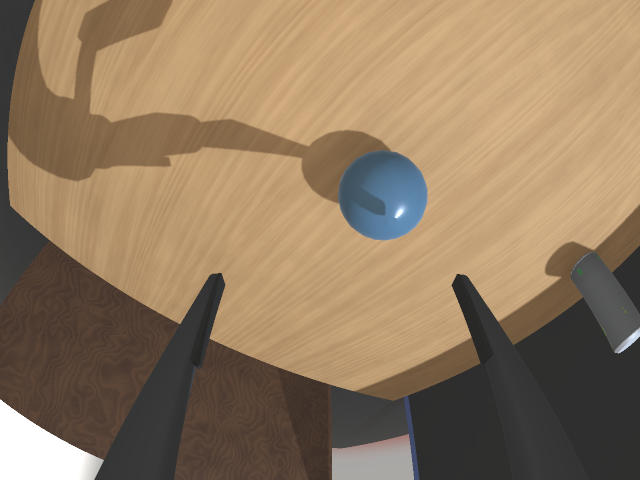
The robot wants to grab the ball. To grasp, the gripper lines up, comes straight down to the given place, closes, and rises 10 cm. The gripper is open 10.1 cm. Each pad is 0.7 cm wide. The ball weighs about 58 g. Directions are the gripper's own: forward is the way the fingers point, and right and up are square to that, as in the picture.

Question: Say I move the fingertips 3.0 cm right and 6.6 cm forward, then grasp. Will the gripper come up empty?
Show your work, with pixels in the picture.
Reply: Open fingertips: (302, 199) and (457, 204)
Their height above the table: 3.5 cm
Way in: clear.
The fingers overlap it by 2.2 cm from their tips.
Width at the pads: 5.4 cm
Once gripped, the pads press on it about 10° from head-on.
Weight: about 58 g
Center of mass: (382, 195), 0.1 cm horizontally from the middle of where it's gripped
The pads can hold that.
Answer: No

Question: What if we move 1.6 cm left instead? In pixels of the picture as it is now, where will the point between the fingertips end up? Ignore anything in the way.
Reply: (303, 281)

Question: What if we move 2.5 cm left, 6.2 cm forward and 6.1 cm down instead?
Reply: (297, 274)

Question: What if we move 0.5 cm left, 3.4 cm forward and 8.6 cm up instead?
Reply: (334, 46)

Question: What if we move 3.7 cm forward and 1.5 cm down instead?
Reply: (337, 249)

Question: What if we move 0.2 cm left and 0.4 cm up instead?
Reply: (338, 274)

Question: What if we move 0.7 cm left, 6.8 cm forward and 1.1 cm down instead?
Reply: (323, 213)

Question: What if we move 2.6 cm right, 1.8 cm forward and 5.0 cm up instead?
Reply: (417, 153)

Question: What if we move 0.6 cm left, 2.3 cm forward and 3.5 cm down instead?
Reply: (326, 292)
